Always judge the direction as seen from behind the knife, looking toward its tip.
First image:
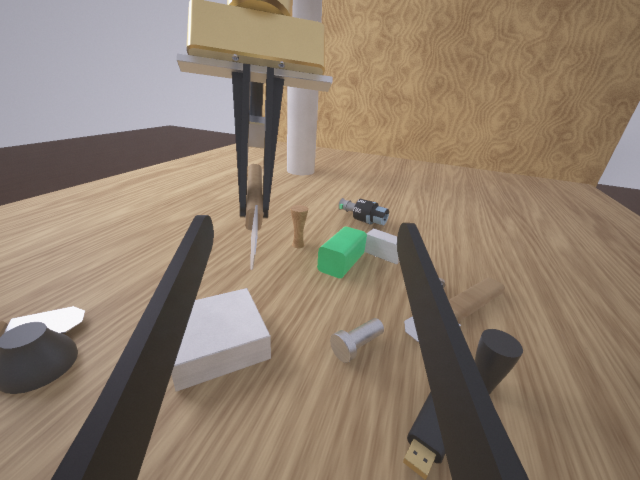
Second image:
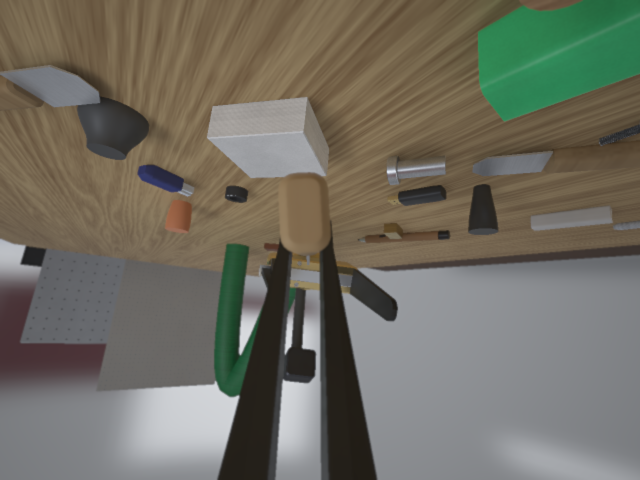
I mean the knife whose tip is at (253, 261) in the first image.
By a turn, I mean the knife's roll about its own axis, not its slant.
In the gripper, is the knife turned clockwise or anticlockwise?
Anticlockwise

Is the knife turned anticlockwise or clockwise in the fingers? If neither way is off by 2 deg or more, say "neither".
Anticlockwise

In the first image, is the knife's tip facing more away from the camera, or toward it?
Toward
